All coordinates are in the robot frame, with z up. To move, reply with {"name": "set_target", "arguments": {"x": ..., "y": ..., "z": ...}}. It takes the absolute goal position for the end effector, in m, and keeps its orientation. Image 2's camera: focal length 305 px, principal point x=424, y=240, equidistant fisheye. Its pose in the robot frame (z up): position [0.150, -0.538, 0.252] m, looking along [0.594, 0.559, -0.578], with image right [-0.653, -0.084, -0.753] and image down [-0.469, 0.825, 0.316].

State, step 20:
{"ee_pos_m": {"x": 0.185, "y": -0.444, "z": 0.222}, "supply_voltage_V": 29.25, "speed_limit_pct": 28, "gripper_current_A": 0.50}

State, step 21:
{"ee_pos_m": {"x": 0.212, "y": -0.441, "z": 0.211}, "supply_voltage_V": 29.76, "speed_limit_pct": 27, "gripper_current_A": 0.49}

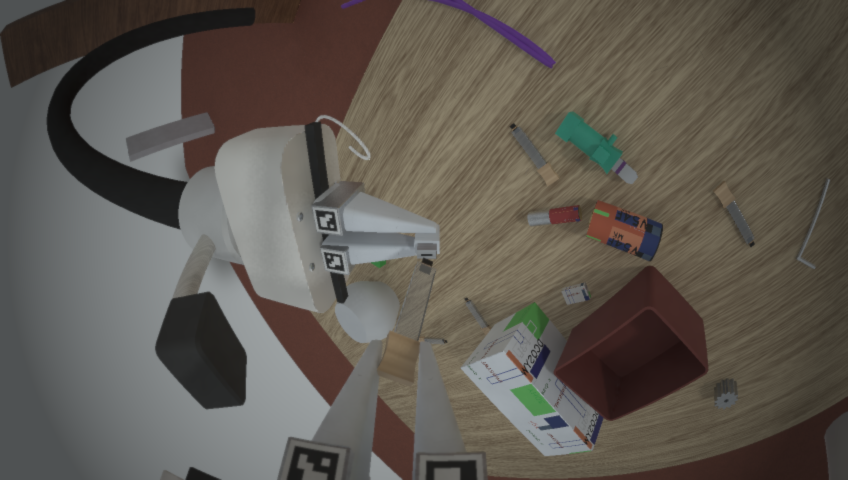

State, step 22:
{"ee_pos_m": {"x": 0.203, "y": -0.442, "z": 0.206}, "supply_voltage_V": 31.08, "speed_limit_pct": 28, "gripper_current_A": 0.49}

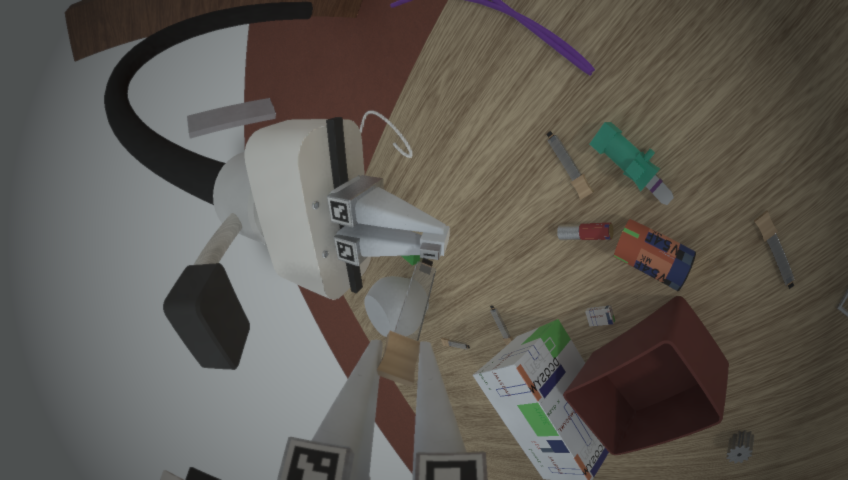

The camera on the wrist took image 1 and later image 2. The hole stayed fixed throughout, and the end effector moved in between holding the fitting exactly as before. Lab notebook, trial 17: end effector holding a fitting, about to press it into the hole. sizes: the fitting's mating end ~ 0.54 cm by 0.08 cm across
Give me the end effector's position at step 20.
{"x": 0.185, "y": -0.444, "z": 0.222}
